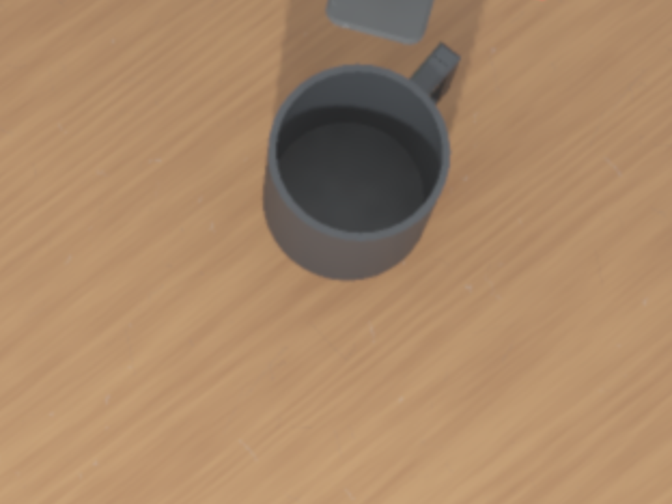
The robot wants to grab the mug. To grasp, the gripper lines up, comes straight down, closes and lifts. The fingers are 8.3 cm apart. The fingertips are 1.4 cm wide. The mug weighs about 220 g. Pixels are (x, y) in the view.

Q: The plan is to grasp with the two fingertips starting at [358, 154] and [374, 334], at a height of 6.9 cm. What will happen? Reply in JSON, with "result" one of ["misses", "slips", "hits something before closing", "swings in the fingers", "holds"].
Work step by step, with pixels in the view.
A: Way in: clear.
The fingers overlap it by 1.9 cm from their tips.
Width at the pads: 0.3 cm
Once gripped, the pads press on it head-on.
Weight: about 220 g
Center of mass: [359, 170], 4.3 cm horizontally from the middle of where it's gripped
The pads can hold that.
Answer: {"result": "holds"}
